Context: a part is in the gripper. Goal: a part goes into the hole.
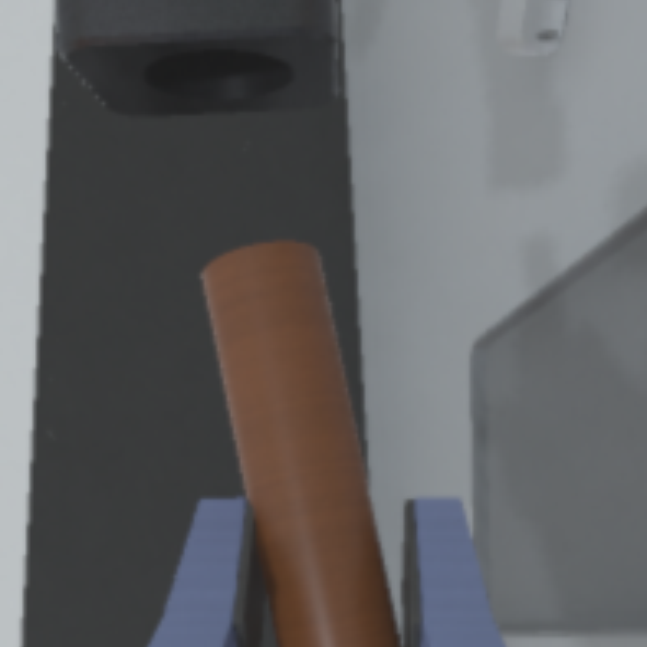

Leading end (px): [260, 266]
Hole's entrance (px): [219, 76]
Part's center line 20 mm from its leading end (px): [291, 412]
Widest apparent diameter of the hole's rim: 152 px
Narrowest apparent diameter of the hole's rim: 50 px
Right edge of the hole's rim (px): [295, 75]
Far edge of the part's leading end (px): [263, 286]
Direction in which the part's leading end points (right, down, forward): [-0.21, -0.98, 0.08]
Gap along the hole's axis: 24 mm
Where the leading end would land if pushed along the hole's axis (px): [251, 77]
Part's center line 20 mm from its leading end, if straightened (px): [268, 418]
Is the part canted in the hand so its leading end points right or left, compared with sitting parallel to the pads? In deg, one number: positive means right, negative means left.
-12
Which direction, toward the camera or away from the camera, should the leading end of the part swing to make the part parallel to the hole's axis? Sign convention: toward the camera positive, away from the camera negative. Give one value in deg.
+13
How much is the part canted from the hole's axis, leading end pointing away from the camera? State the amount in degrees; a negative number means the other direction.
+13
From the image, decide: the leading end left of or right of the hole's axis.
Right
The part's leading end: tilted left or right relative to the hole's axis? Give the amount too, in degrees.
8 degrees left
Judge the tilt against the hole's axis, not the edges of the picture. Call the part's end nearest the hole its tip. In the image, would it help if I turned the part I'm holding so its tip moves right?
Yes
